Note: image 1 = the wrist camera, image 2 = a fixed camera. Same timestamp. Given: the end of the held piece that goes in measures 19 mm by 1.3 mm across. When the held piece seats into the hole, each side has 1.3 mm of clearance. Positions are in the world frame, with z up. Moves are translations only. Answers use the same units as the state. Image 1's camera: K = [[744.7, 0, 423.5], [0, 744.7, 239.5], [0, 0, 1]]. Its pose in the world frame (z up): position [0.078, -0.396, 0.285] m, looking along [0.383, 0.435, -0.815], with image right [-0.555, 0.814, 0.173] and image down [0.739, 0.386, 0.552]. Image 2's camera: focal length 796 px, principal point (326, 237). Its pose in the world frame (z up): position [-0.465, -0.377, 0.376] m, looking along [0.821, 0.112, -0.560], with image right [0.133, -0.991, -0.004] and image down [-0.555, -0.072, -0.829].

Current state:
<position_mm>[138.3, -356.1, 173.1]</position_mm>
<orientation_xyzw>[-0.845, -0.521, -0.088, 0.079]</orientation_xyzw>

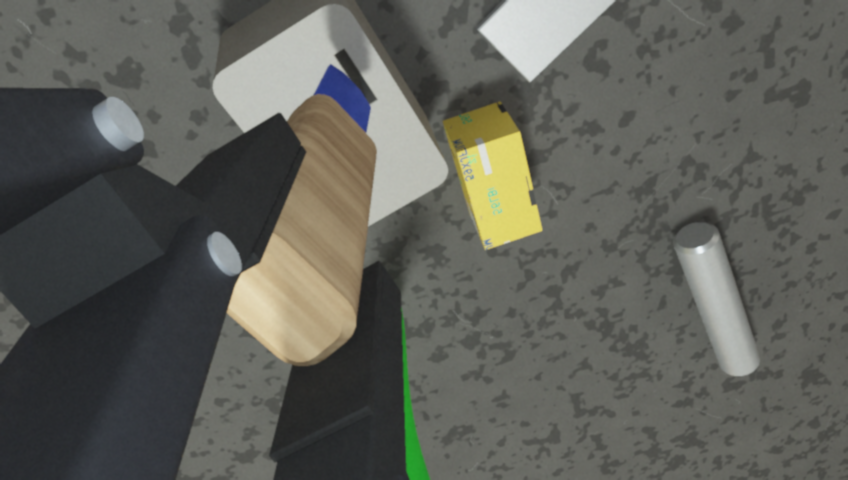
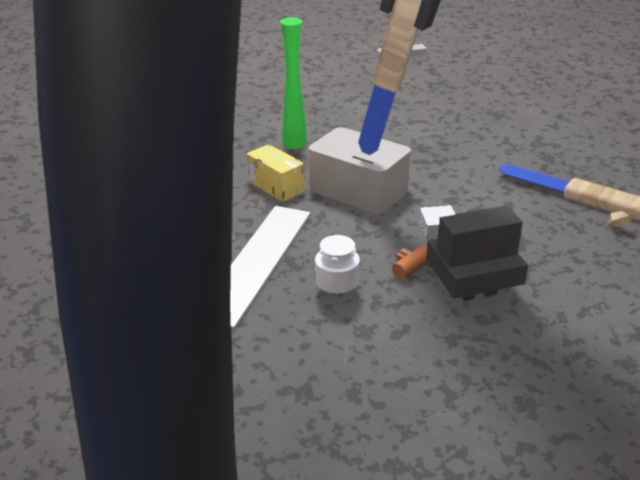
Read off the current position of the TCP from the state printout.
[138.3, -356.1, 173.1]
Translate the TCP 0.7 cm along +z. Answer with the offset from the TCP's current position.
[0.0, 0.0, 7.0]
